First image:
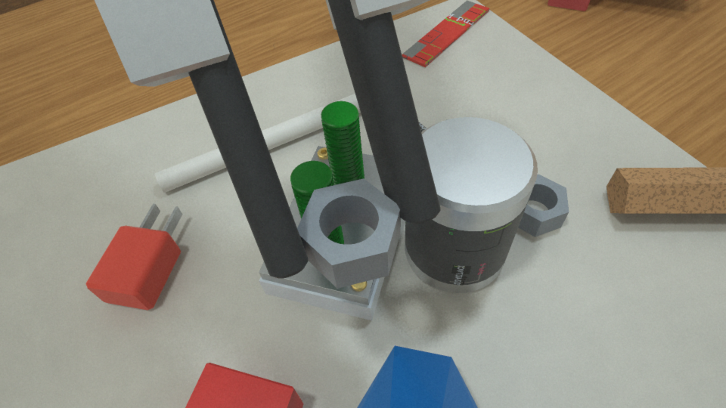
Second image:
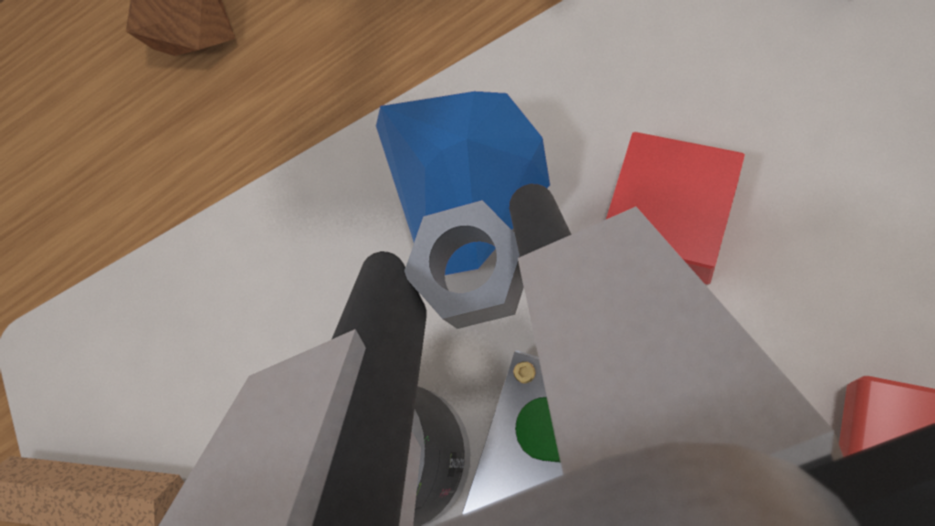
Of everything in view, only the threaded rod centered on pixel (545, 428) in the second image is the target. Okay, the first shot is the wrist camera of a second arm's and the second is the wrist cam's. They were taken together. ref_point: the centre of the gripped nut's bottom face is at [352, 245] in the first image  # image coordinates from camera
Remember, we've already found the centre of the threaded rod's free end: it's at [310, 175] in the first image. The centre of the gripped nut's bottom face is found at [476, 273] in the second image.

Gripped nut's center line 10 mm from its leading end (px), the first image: [349, 226]
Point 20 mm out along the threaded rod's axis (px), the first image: [301, 136]
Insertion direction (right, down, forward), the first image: [0.06, 0.60, 0.80]
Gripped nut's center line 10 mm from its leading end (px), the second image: [466, 262]
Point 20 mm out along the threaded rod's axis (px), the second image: [531, 423]
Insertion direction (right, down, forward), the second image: [0.25, 0.26, 0.93]
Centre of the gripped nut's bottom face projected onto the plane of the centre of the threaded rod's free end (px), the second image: [485, 282]
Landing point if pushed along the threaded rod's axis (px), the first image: [355, 262]
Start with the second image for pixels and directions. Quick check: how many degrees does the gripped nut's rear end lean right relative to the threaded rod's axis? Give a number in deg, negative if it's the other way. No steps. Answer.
0
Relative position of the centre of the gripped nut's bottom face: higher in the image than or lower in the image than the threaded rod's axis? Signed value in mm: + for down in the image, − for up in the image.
-38
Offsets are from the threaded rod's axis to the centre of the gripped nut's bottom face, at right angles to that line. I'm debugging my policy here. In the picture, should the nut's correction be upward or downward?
Downward
